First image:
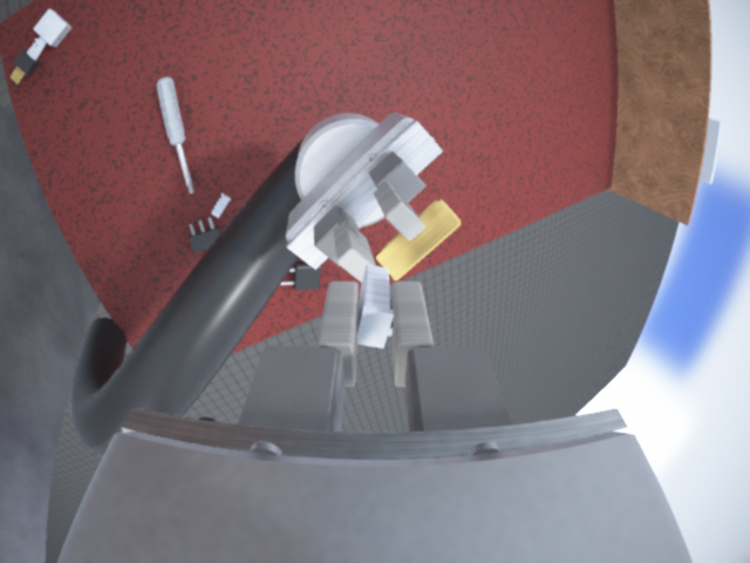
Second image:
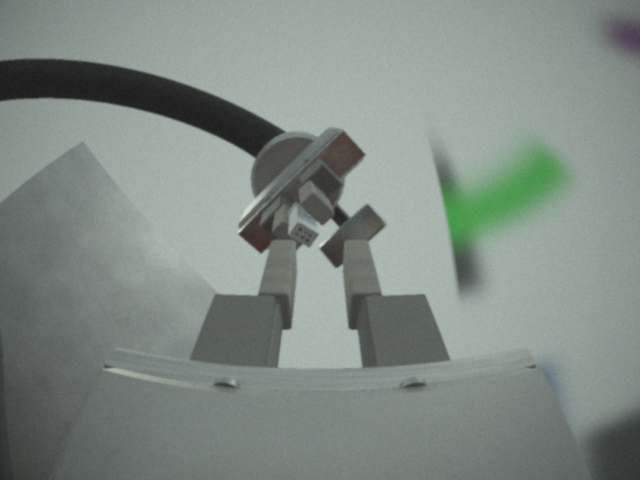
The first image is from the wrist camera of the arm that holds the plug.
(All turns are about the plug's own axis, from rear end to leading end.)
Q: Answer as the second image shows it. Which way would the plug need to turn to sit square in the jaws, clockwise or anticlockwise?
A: Clockwise
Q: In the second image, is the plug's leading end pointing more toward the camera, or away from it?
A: Toward
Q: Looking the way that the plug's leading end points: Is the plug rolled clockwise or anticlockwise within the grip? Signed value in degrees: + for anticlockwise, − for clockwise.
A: -12
